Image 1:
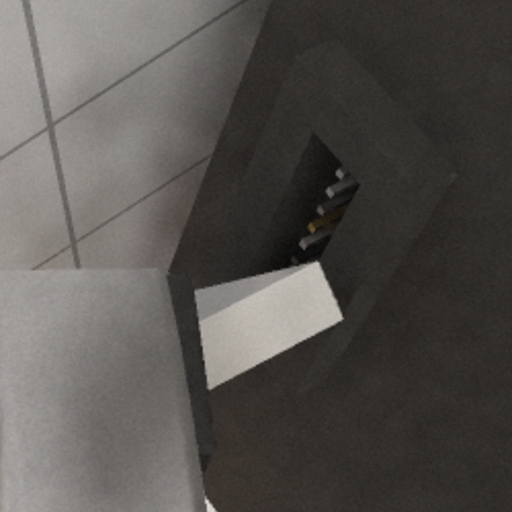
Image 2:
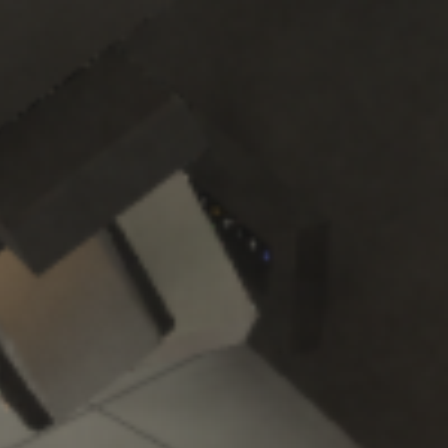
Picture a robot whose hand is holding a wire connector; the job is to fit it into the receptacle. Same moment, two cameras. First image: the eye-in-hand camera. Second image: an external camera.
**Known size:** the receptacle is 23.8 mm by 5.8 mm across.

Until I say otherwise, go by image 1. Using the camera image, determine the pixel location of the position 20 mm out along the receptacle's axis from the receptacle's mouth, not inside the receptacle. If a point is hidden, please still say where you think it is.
[92, 345]
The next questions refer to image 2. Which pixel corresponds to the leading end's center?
[203, 233]
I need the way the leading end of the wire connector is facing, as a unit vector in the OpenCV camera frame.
[0.82, -0.22, 0.53]
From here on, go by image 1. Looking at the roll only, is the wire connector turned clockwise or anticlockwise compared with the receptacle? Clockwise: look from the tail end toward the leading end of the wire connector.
clockwise
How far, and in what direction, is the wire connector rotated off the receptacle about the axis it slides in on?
28 degrees clockwise
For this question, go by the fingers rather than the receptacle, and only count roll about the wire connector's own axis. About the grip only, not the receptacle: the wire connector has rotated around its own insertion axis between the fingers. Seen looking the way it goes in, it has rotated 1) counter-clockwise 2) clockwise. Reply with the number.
2
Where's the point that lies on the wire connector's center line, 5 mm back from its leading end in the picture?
[209, 328]
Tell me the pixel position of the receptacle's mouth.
[292, 244]
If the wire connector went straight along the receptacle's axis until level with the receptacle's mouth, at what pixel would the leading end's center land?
[289, 287]
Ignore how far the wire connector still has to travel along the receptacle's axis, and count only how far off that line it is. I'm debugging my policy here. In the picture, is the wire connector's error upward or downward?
Downward
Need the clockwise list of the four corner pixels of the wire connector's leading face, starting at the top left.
[183, 292], [320, 259], [346, 317], [205, 341]
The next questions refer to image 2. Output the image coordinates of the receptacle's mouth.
[208, 220]
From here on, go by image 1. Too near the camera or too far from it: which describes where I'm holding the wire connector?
Too far from it.
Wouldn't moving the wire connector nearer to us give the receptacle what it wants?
Yes
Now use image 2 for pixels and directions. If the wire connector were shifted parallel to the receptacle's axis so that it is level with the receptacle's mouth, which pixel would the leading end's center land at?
[232, 226]
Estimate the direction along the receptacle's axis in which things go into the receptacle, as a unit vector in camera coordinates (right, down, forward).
[0.82, -0.22, 0.53]
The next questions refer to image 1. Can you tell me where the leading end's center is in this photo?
[257, 304]
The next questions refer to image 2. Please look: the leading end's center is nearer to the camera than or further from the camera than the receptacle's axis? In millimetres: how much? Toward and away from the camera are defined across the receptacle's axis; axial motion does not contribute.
nearer, 5 mm
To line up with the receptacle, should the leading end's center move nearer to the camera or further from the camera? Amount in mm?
further, 5 mm
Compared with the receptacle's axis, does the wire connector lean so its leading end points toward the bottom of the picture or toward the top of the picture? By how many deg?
0 deg
